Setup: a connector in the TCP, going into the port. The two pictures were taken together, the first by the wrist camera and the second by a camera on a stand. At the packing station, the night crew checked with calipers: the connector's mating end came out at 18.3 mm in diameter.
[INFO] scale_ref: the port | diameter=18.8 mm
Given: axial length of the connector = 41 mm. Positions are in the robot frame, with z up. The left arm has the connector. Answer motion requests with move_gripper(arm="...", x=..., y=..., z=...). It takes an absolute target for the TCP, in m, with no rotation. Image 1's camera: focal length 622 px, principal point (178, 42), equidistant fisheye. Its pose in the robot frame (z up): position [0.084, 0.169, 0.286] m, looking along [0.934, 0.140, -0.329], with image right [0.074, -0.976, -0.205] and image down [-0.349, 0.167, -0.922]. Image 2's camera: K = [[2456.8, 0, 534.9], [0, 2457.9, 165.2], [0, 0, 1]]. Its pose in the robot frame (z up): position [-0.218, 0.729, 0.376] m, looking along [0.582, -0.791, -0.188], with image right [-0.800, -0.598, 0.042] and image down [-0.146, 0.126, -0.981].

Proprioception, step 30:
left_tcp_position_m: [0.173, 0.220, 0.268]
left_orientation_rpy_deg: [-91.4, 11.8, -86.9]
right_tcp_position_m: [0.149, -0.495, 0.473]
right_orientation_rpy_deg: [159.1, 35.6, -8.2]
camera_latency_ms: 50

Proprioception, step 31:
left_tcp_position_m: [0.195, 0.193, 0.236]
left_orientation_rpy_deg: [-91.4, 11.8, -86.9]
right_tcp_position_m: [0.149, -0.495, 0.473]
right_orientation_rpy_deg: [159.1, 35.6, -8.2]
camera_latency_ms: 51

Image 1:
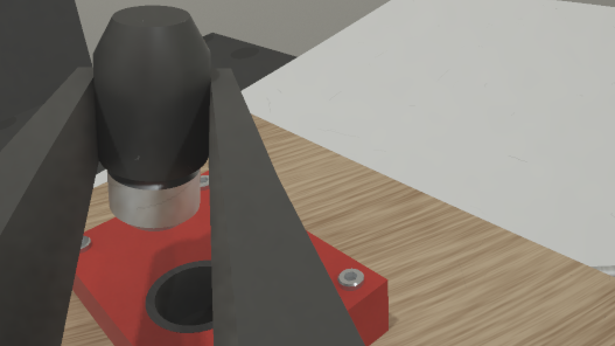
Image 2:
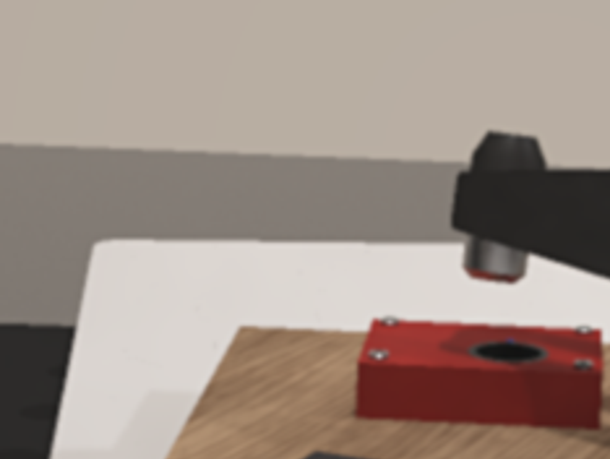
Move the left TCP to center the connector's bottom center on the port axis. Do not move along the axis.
move_gripper(arm="left", x=0.192, y=0.188, z=0.236)
